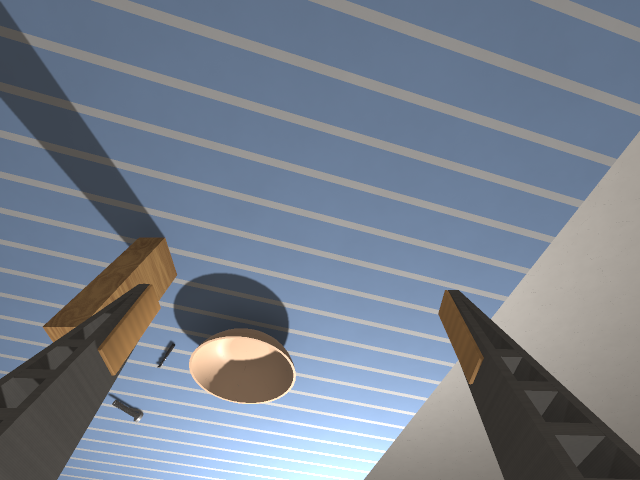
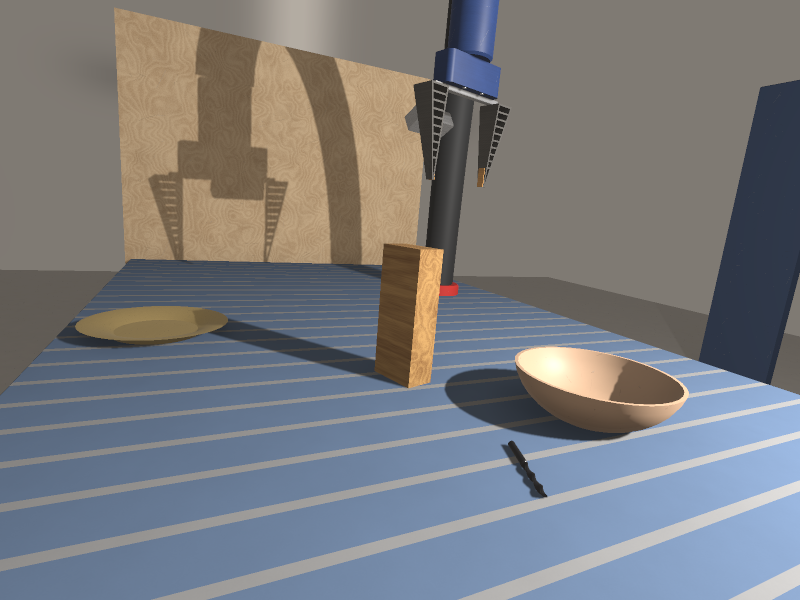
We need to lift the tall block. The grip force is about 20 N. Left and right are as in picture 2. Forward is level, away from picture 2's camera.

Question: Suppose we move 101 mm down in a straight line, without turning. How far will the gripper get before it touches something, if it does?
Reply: All the way
